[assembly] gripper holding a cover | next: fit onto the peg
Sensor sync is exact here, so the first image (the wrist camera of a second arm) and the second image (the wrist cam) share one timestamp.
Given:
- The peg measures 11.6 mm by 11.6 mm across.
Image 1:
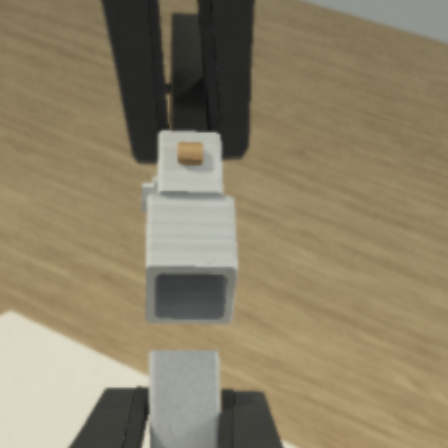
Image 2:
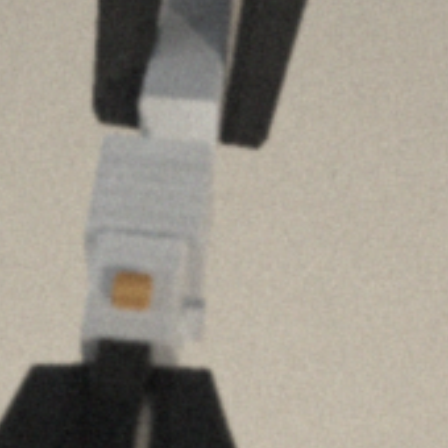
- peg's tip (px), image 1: [183, 361]
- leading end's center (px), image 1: [190, 297]
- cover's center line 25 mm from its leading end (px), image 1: [188, 195]
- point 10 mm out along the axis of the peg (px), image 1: [182, 306]
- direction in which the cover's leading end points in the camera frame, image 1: [0.06, 0.80, -0.59]
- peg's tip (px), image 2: [178, 132]
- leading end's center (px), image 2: [160, 172]
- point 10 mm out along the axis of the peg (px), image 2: [171, 169]
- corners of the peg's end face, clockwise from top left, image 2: [140, 95], [218, 102], [215, 168], [139, 161]
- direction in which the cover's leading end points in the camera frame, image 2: [0.08, -0.83, 0.55]
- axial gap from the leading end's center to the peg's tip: 12 mm
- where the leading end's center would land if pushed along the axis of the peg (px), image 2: [168, 129]
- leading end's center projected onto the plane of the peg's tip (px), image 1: [191, 360]
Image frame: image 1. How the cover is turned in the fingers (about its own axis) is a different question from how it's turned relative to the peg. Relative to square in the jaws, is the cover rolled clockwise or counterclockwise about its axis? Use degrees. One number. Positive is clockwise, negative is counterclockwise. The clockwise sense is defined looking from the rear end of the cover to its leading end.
-2
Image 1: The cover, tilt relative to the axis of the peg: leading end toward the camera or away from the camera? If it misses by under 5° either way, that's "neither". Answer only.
toward
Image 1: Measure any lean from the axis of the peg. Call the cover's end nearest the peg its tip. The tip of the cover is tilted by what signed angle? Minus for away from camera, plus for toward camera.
+18°
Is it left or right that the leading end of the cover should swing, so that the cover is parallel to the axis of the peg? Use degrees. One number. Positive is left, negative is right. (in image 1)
0
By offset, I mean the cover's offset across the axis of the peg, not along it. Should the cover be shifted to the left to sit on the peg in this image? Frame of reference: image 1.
Yes
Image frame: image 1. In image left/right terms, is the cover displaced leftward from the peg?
No
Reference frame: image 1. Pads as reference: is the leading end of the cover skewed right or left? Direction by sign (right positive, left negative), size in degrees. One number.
-5
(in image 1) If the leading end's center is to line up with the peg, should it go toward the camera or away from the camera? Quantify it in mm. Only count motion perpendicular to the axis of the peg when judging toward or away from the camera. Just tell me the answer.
0 mm
